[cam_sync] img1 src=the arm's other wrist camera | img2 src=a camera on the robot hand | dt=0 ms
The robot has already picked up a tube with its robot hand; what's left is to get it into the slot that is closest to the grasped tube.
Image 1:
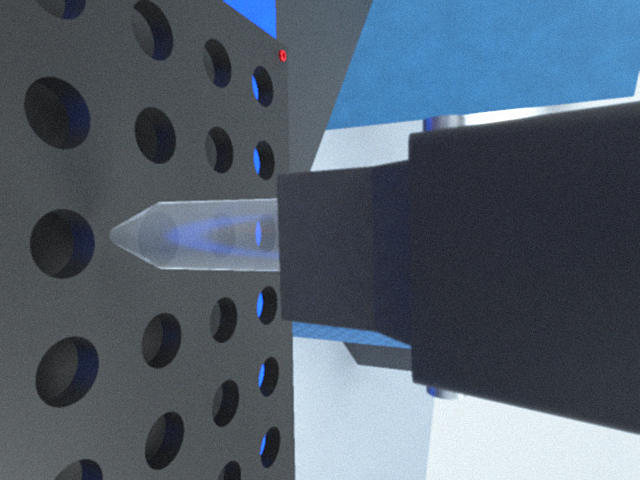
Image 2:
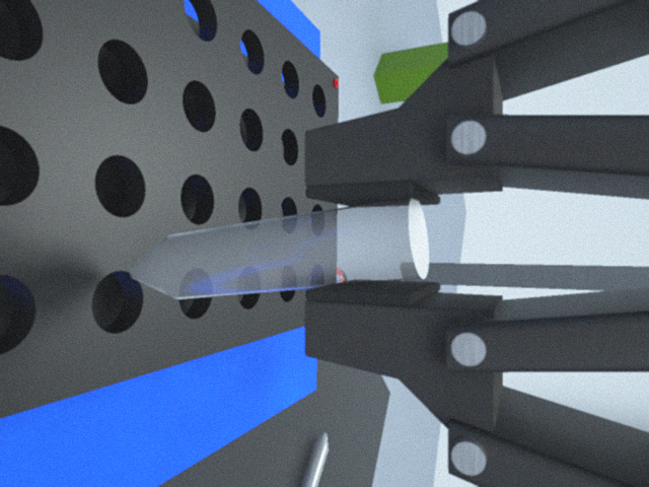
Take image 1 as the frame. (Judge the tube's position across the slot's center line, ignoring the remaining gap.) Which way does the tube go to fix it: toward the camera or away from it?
Toward the camera, 7.5 mm.
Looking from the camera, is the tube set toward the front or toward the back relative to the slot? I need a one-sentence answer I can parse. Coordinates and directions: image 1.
It is set toward the back.
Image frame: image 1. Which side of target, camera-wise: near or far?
Far.
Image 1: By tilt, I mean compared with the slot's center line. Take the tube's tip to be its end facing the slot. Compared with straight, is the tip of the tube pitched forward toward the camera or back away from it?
The tip is pitched forward toward the camera.
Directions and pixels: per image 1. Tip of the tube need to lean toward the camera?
No
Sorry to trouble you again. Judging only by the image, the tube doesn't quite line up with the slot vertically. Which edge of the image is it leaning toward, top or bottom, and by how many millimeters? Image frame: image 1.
Top, 1.8 mm
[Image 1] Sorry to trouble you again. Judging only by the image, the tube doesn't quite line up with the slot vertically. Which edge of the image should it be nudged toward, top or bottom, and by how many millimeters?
Bottom, 1.8 mm
